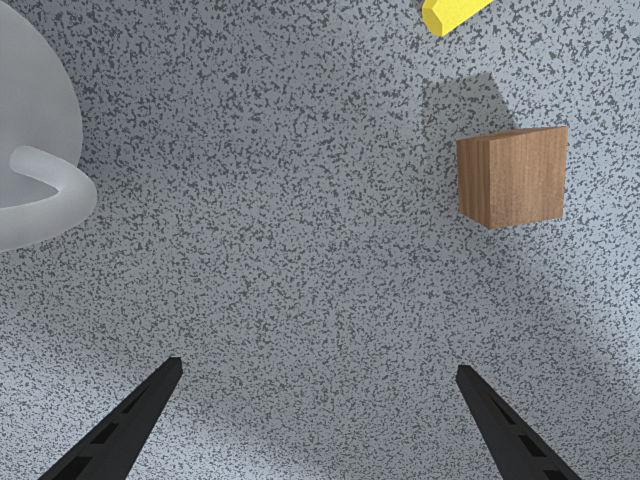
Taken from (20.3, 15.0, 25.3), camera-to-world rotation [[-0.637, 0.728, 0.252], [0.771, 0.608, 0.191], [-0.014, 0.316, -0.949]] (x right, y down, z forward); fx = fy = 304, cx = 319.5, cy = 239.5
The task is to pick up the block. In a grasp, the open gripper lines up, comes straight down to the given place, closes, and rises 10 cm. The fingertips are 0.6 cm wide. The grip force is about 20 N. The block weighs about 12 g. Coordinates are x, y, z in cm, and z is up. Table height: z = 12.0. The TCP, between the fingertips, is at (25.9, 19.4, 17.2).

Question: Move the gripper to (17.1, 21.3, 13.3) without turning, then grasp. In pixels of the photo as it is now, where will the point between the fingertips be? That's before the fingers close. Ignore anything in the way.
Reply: (504, 180)

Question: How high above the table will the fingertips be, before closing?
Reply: 1.3 cm

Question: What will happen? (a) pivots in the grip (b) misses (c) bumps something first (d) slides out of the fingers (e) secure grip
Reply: e
